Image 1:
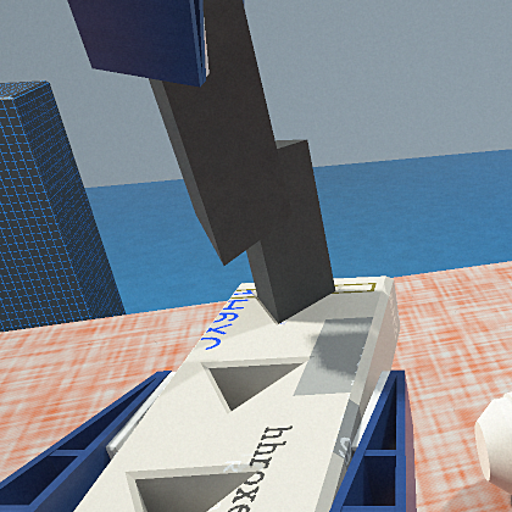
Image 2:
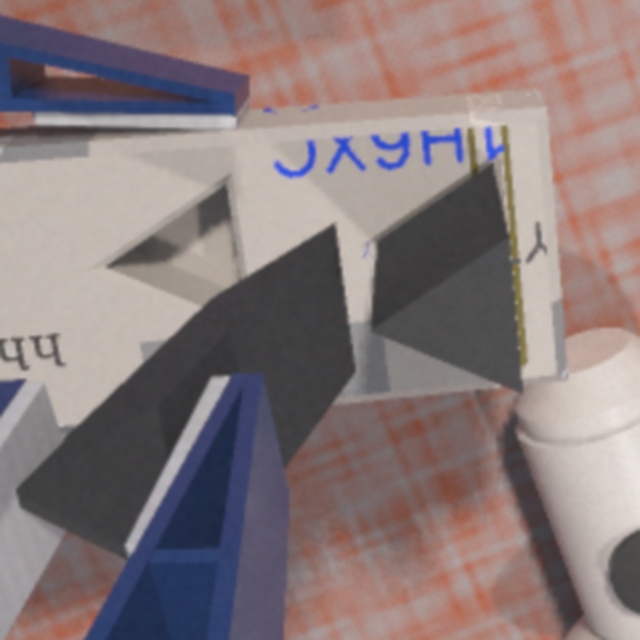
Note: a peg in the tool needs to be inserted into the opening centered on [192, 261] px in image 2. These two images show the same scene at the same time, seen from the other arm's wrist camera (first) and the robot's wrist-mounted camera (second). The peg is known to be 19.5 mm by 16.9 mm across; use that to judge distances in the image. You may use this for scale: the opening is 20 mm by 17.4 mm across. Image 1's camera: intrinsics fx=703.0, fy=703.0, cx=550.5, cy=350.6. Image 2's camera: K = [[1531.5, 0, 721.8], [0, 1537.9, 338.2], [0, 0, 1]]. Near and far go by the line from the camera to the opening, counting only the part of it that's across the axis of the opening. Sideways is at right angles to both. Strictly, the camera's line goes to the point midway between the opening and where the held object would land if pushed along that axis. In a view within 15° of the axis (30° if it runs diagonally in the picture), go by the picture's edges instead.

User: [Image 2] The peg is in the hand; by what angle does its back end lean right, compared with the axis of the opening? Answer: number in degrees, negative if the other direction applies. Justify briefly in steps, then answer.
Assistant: Tip at (301, 298)
30 mm back along its center line: (202, 406)
If it were straight, that would be at (282, 385)
The difference has a component of 67.7 px left
At about 10.05 px/mm, that's 67.7 / 10.05 = 6.7 mm
Its back end leans asin(6.7 / 30) = 13° that way, so its tip points right
=> -13
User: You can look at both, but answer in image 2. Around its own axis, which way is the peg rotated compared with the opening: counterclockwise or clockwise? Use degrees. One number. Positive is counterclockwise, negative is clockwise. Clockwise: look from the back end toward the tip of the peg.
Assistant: 0
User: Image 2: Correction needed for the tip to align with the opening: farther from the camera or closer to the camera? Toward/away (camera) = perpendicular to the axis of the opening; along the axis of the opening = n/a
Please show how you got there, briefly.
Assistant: Image 2: tip at (301, 298), opening at (192, 261)
Image 1: tip at (238, 231), opening at (248, 375)
Let g be the gap along the axis, d the offset away from image 2's camera, and s the offset to the right in image 2
s ≈ 14.0 mm
In image 2 it looks -1.2 mm out along the axis: 0.31 g + 0.95 d - 0.1 s = -1.2
In image 1 it looks 29.0 mm out along the axis: 0.88 g - 0.35 d + 0.32 s = 29.0
Solving: g = 24.7 mm, d = -7.9 mm
=> farther
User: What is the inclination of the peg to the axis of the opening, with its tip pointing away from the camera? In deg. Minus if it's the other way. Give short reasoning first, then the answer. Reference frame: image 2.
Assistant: Tip at (301, 298)
30 mm back along its center line: (202, 406)
If it were straight, that would be at (282, 385)
The difference has a component of 47.9 px farther from the camera
At about 9.09 px/mm, that's 47.9 / 9.09 = 5.3 mm
Its back end leans asin(5.3 / 30) = 10° that way, so its tip points closer to the camera
=> -10
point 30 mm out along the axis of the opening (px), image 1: (210, 234)
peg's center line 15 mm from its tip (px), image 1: (218, 166)
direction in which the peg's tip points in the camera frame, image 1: [-0.07, 0.70, 0.71]
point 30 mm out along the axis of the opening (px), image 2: (158, 332)
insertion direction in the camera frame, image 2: [-0.19, -0.32, 0.93]
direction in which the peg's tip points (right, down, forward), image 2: [0.09, -0.40, 0.91]
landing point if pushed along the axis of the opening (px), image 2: (313, 243)
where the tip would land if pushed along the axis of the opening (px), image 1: (264, 338)
